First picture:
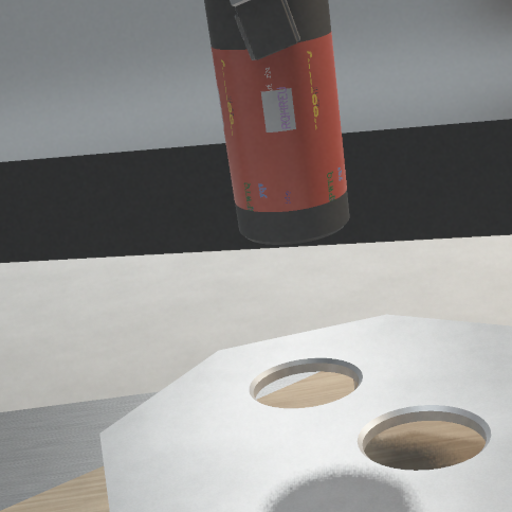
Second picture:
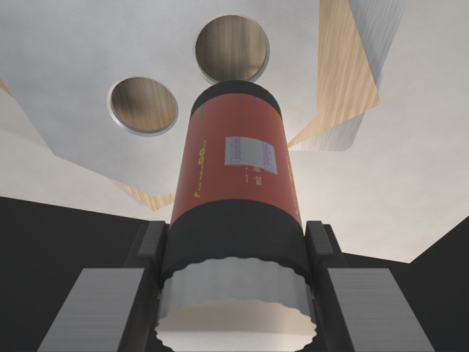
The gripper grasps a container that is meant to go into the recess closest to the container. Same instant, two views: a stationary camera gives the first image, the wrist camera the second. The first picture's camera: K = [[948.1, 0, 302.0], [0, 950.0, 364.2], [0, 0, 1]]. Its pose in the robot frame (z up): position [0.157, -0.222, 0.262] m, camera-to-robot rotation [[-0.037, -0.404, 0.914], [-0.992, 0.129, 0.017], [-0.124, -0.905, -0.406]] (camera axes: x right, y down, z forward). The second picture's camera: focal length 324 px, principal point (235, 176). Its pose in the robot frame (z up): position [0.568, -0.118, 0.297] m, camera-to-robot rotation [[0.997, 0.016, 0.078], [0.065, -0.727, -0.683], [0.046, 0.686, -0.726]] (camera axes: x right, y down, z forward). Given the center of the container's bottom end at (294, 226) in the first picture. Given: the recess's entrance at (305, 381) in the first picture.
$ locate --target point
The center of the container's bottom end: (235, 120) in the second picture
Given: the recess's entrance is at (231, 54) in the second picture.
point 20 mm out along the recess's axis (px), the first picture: (300, 344)
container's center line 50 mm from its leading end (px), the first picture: (281, 117)
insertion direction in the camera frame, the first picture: [0.12, 0.91, 0.41]
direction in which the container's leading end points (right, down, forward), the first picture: [0.12, 0.89, 0.45]
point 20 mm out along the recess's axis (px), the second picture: (232, 66)
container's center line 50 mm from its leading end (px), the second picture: (235, 182)
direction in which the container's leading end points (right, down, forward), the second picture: [0.00, -0.69, 0.72]
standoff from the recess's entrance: 78.7 mm
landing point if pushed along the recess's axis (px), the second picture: (231, 60)
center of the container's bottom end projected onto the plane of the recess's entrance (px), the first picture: (315, 380)
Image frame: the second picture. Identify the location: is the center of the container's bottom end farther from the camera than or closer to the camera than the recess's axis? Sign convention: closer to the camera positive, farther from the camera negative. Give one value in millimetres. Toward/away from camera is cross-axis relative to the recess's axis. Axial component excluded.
-4.7
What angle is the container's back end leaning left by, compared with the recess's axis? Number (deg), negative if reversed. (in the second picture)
2.6
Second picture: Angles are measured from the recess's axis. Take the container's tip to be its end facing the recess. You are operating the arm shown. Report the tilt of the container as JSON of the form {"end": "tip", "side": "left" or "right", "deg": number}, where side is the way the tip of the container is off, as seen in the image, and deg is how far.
{"end": "tip", "side": "right", "deg": 2.6}
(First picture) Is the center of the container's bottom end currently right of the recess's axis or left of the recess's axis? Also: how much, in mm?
right, 4.7 mm
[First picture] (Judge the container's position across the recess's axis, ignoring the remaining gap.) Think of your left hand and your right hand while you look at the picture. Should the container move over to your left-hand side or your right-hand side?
It should move over to the left-hand side.
